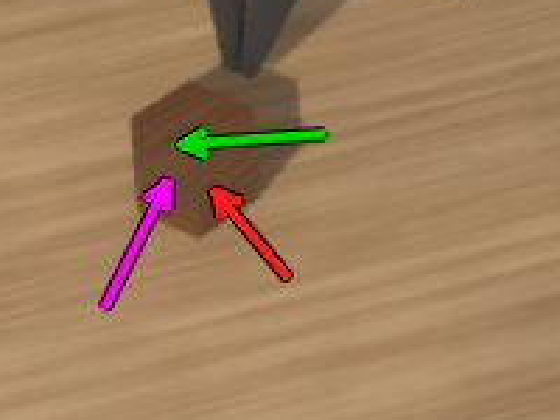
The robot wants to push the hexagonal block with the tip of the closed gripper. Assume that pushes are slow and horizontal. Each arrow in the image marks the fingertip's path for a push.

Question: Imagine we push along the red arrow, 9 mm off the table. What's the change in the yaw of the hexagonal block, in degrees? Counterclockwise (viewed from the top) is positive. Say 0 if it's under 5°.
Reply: 0
